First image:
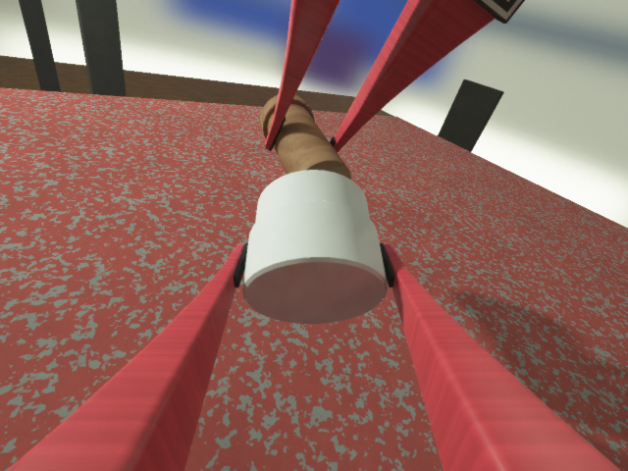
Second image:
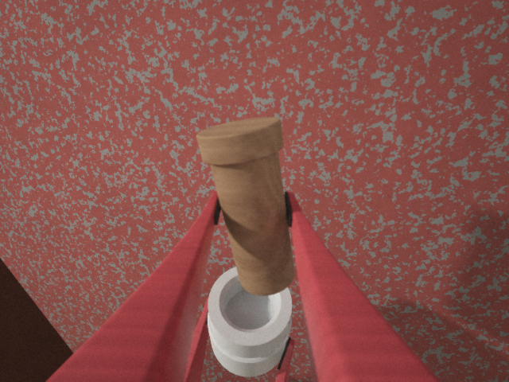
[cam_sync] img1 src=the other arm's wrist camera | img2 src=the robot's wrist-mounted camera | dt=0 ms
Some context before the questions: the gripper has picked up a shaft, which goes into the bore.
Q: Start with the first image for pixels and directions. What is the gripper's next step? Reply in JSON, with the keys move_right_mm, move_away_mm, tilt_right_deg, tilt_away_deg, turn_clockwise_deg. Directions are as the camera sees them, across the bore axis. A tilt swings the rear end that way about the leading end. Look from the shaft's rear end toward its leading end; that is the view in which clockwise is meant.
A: {"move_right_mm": -4.9, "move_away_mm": -5.2, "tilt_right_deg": 17, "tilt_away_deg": -7, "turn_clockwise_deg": 0}
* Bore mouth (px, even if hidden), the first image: [312, 211]
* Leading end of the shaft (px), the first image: [324, 186]
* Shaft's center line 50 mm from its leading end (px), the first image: [291, 130]
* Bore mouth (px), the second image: [250, 299]
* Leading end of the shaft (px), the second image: [266, 273]
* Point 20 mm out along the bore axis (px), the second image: [250, 274]
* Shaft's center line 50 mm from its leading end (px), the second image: [245, 162]
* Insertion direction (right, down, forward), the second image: [-0.02, 0.79, 0.62]
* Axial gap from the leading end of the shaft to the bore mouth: 17.7 mm
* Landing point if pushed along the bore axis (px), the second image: [264, 295]
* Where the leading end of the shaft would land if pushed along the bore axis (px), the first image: [326, 220]
